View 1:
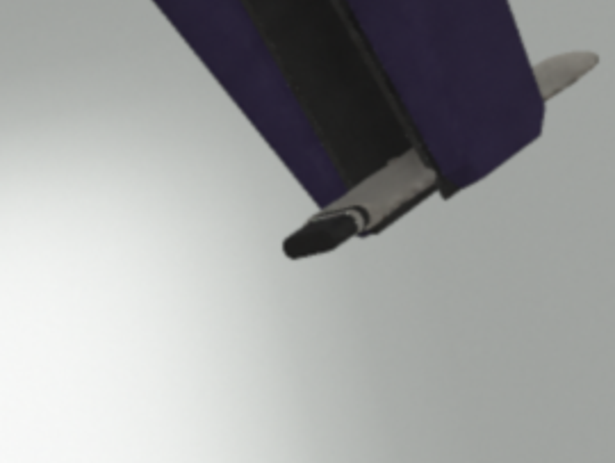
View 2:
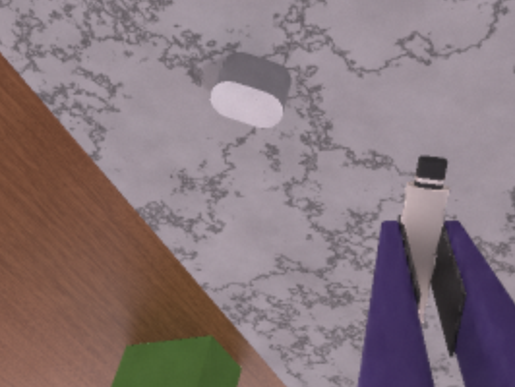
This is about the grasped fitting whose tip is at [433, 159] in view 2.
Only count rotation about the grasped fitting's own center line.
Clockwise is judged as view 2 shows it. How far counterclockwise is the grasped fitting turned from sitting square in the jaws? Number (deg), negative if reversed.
-11

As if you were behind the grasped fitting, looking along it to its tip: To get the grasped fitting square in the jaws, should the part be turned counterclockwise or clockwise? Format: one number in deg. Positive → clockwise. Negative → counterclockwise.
11
